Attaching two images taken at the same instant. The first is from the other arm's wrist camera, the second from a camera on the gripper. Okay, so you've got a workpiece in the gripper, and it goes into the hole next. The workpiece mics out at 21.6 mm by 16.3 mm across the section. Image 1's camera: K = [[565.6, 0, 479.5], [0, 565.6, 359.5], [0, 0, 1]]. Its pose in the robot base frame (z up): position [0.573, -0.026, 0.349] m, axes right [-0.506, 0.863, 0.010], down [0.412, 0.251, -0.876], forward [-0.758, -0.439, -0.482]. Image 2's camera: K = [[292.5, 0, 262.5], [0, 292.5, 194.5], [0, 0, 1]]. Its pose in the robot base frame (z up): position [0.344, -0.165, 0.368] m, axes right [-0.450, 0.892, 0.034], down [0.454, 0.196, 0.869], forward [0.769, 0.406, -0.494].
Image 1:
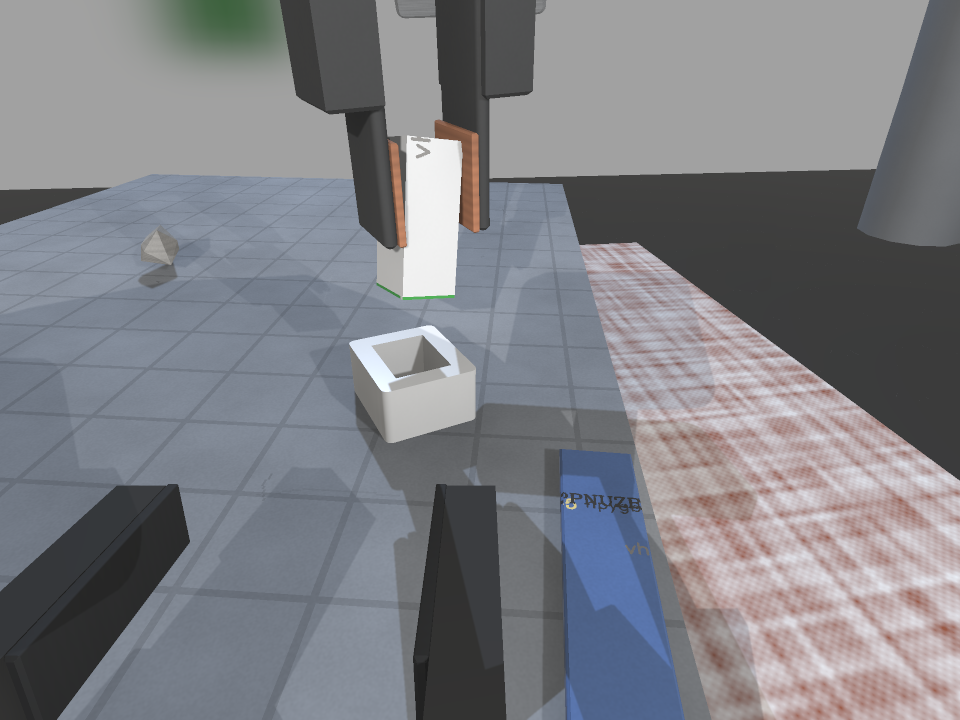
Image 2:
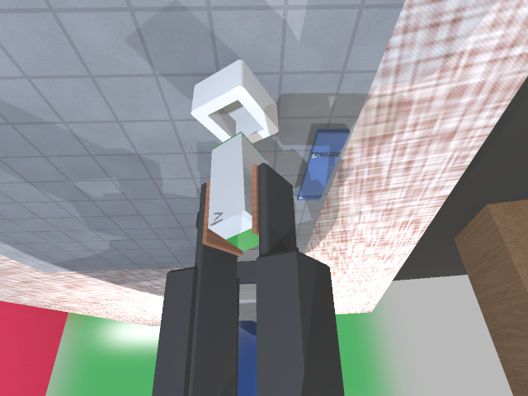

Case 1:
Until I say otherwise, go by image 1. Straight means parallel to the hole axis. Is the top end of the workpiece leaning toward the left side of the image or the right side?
Right side
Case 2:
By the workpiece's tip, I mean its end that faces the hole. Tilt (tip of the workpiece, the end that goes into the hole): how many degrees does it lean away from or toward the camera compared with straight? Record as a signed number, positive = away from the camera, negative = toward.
-10°
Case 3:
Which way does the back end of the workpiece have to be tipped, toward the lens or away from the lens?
Toward the lens
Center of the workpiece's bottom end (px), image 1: (414, 291)
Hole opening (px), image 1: (410, 355)
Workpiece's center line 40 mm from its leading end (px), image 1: (419, 150)
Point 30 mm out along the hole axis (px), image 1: (405, 265)
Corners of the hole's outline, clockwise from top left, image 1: (371, 345), (422, 334), (451, 365), (395, 378)
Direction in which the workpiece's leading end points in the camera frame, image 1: [-0.07, 0.95, 0.31]
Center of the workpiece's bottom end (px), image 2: (240, 155)
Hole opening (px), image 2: (236, 122)
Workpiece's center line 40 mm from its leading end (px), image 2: (244, 226)
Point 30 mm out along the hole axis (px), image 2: (236, 171)
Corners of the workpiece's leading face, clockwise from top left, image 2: (212, 148), (241, 131), (267, 161), (240, 175)
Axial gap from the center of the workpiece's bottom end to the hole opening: 21.5 mm
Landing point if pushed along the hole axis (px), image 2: (240, 120)
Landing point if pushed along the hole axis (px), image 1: (417, 353)
